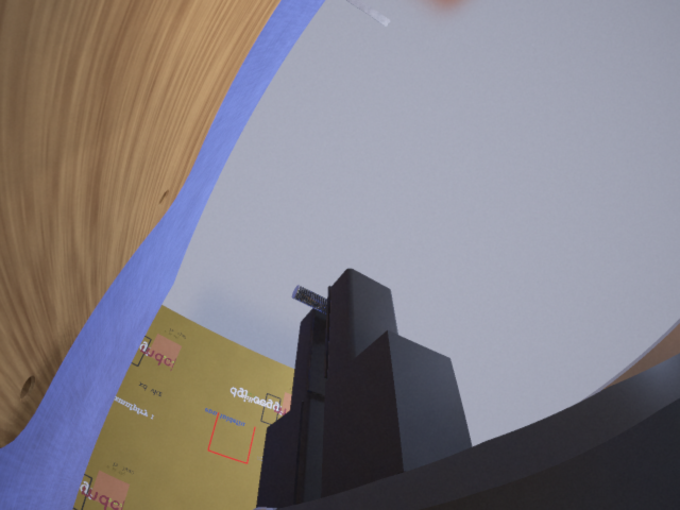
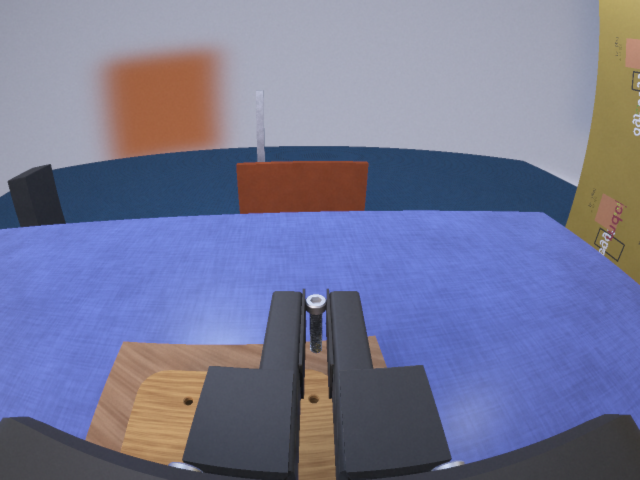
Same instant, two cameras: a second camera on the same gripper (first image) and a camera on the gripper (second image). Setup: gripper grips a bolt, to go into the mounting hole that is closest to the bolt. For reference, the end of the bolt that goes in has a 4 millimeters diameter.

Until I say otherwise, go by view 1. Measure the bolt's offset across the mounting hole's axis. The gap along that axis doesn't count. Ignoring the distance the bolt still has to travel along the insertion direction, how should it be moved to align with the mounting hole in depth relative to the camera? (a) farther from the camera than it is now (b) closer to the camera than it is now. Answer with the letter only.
a
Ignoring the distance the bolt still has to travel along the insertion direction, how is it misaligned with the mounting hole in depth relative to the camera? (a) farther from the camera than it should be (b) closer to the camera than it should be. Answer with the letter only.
b
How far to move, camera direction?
5.0 mm away from the camera.
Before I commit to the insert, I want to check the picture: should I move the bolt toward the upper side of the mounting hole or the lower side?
Move it toward the upper side in the picture.
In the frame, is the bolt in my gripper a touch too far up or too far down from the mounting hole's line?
down
